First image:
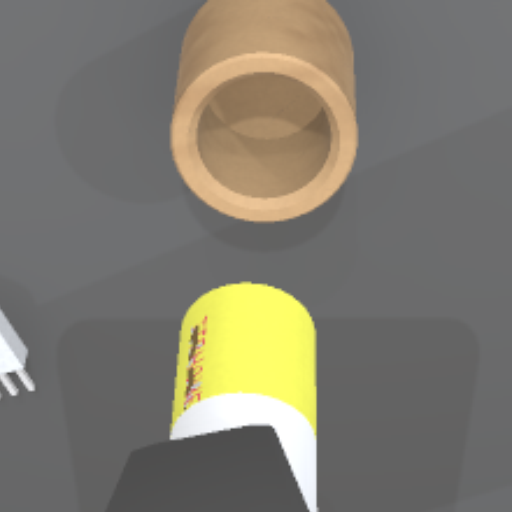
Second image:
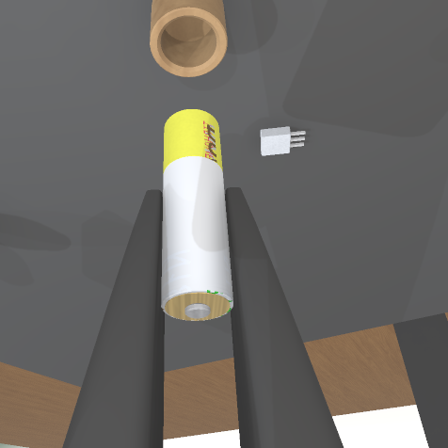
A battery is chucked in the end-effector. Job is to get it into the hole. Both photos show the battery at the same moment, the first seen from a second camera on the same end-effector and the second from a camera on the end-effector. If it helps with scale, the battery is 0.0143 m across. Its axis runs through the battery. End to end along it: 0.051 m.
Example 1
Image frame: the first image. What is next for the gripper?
It's lined up and straight, so push it straight in.
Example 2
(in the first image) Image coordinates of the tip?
(248, 334)
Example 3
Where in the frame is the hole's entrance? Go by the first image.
(263, 144)
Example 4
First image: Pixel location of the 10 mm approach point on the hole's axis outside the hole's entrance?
(261, 192)
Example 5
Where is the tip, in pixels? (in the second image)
(191, 129)
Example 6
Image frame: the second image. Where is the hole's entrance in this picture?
(188, 45)
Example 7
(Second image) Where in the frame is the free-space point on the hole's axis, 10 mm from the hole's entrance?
(189, 66)
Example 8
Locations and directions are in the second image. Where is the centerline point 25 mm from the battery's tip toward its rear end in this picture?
(194, 206)
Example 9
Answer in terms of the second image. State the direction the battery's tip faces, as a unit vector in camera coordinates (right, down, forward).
[-0.03, -0.82, 0.57]
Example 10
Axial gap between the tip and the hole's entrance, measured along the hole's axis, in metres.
0.0352 m
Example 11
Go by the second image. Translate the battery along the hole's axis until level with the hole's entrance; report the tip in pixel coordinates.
(189, 47)
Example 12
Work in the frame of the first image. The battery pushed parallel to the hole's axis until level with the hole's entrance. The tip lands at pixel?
(257, 146)
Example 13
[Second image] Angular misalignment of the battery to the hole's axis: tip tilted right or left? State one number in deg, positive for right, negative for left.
0
